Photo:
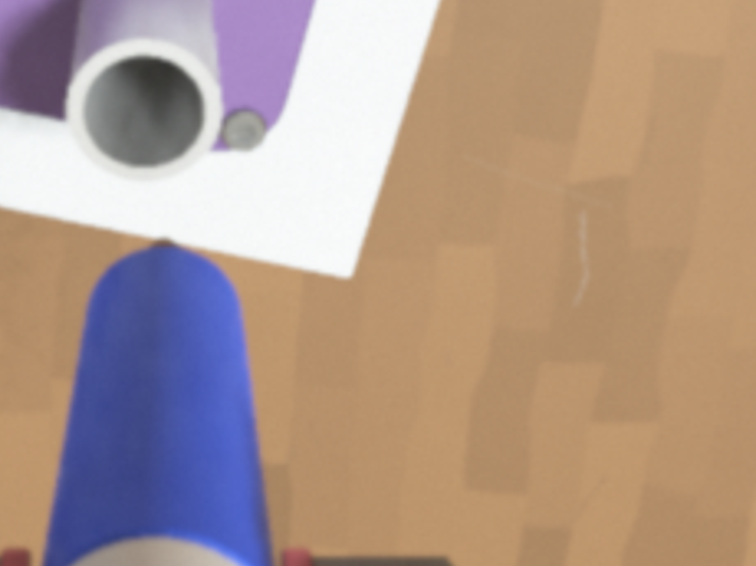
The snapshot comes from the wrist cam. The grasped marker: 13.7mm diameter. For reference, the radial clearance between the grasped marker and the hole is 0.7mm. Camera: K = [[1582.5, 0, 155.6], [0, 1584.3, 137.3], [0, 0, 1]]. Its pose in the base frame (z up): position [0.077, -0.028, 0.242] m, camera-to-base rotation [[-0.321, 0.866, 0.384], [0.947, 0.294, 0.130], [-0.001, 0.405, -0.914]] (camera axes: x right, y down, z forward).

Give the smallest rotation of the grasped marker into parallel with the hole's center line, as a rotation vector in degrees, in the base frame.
[-5, 11, 0]
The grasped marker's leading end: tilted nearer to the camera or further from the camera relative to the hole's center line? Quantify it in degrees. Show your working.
If it were straight, the grasped marker would be seen about 28° from end-on
It's seen about 15° from end-on
Its rear end leans 28 - 15 = 13° nearer to the camera, so its leading end points further from the camera
Answer: 13° further
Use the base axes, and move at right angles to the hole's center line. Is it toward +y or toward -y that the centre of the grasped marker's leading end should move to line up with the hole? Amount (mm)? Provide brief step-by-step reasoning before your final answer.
Move to the right ≈ -2.5 mm, along [-0.32, 0.95, 0.00]
Move further from the camera ≈ -0.4 mm, along [0.95, 0.32, 0.00]
y: -2.5 × 0.95 + -0.4 × 0.32 = -2.5 mm
Answer: 2.5 mm -y
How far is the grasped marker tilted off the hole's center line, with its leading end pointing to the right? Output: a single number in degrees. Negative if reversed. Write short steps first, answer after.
Leading end at (165, 241)
50 mm back along its center line: (161, 424)
If it were straight, that would be at (168, 552)
The difference has a component of 8.3 px to the left
At about 13.59 px/mm, that's 8.3 / 13.59 = 0.6 mm
Its rear end leans asin(0.6 / 50) = 1° that way, so its leading end points to the right
Answer: 1
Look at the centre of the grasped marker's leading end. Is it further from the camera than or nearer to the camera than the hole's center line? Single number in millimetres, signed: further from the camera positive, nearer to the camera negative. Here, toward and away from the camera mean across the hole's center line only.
0.4
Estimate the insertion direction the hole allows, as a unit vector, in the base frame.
[0.00, 0.00, -1.00]
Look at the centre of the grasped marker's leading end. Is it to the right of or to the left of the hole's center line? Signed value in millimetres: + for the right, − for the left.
2.5
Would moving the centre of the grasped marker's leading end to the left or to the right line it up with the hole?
left
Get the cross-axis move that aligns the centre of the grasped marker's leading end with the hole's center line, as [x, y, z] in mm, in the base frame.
[0.4, -2.5, 0.0]
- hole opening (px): (144, 112)
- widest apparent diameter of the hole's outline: 123 px
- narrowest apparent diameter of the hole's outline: 113 px
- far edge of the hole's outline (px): (144, 168)
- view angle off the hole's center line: 23°
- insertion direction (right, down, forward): [0.00, -0.41, 0.91]
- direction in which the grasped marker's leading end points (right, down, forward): [0.01, -0.20, 0.98]
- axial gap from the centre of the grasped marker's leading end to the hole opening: 33.0 mm
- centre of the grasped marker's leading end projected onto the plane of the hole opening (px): (164, 115)
